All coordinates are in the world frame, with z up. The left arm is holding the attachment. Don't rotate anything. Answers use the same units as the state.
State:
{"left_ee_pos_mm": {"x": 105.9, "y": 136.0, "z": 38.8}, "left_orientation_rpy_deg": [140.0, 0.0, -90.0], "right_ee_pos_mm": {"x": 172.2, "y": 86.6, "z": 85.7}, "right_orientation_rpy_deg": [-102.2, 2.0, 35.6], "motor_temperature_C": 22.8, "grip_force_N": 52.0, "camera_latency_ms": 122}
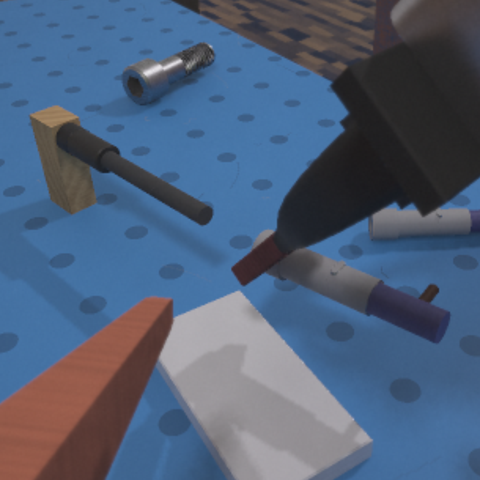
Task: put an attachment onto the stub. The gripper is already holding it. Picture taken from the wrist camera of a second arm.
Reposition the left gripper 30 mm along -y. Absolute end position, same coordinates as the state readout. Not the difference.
{"x": 105.9, "y": 106.0, "z": 38.8}
